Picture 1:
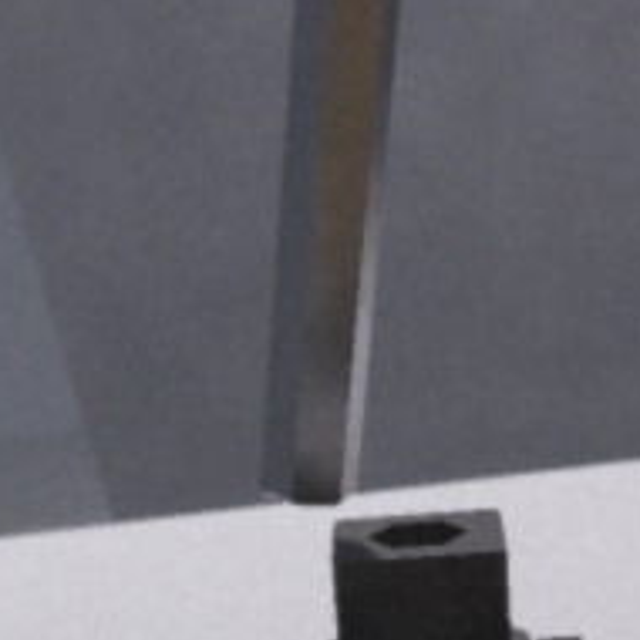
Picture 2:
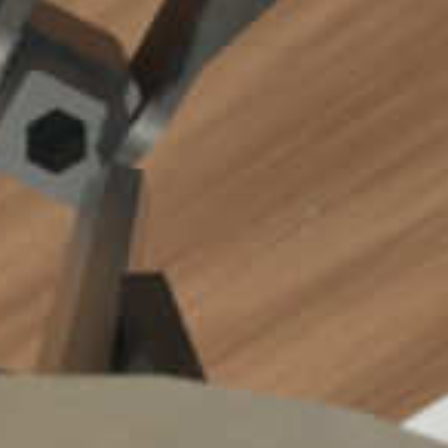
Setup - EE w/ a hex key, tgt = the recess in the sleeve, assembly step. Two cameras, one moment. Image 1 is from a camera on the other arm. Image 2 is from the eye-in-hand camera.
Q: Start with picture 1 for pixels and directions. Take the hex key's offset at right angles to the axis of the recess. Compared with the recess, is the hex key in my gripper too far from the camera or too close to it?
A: It's too far from the camera.

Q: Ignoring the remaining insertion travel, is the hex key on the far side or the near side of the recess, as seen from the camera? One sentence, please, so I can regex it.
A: It is on the far side.

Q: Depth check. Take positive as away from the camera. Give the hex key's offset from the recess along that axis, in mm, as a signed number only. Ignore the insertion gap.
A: +1.1

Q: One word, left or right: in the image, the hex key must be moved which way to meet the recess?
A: right

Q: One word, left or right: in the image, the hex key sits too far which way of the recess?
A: left

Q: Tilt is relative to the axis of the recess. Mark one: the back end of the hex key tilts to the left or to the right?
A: right

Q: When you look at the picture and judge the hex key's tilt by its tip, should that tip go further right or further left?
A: The tip should go further right.

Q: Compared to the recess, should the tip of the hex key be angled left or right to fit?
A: Right.
